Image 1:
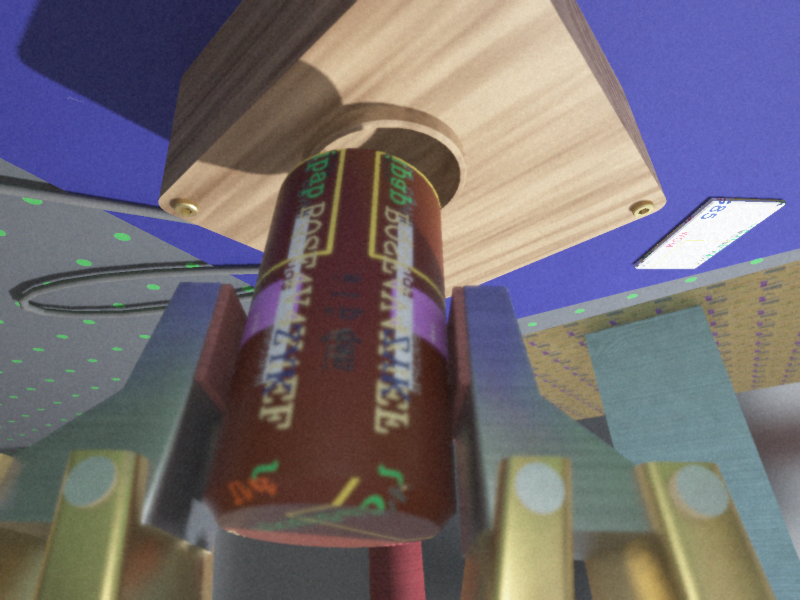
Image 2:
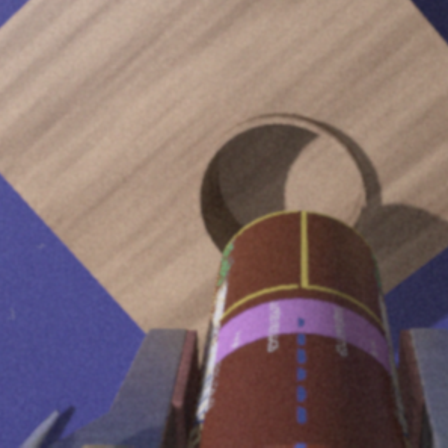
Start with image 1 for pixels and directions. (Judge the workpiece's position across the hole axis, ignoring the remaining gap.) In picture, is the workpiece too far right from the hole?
No
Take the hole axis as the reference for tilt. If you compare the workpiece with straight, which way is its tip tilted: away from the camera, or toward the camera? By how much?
Away from the camera, 11 degrees
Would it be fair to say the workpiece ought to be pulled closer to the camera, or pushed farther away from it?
pushed
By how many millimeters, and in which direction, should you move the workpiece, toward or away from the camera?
9.2 mm away from the camera
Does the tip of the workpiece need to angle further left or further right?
Further left
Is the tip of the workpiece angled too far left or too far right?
Too far right
